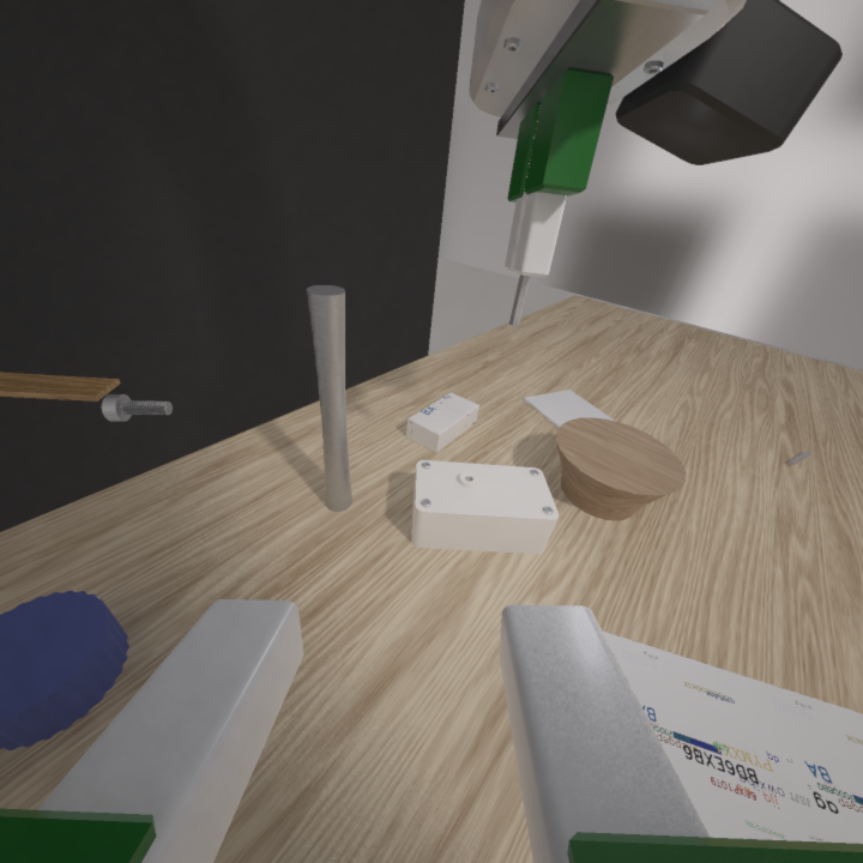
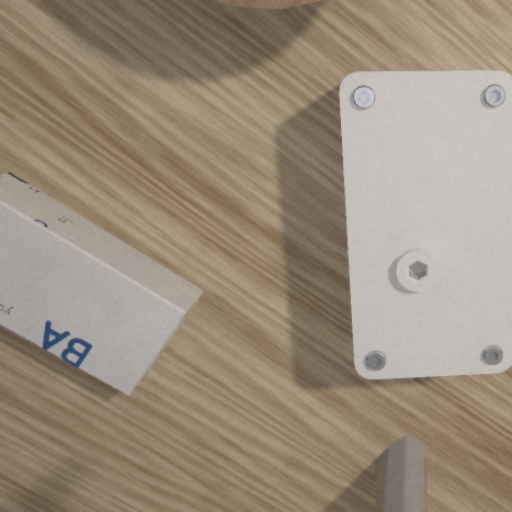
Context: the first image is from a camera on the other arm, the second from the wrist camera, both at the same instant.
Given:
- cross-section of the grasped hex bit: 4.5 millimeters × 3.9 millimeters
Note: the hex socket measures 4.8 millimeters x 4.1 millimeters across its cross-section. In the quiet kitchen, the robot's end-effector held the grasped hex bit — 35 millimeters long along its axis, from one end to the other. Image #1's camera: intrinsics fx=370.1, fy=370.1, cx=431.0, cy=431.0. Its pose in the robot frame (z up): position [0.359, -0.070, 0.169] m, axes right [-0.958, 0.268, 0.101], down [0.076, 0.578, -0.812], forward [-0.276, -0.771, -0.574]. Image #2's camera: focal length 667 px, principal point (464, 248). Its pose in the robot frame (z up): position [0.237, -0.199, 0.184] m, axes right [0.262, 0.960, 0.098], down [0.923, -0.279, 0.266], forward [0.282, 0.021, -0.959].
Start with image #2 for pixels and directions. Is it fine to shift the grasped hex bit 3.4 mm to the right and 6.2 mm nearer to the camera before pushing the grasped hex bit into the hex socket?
Not yet. That move goes the wrong way. Shift the grasped hex bit 3.4 mm to the right and 6.2 mm further from the camera. Then slide it straight in.
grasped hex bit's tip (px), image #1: (513, 325)
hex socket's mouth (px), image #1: (468, 477)
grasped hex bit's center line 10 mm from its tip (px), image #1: (519, 301)
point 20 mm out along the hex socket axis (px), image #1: (474, 449)
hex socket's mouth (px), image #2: (417, 271)
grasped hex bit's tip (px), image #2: (407, 451)
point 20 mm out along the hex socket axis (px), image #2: (420, 300)
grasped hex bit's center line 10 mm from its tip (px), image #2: (405, 507)
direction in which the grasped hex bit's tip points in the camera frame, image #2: [-0.06, -0.26, 0.96]
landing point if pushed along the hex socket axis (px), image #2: (401, 247)
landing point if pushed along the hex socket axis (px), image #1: (478, 474)
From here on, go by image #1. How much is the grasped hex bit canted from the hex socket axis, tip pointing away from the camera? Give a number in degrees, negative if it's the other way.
-2
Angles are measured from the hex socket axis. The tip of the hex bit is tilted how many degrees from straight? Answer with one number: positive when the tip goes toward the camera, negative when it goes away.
+2°
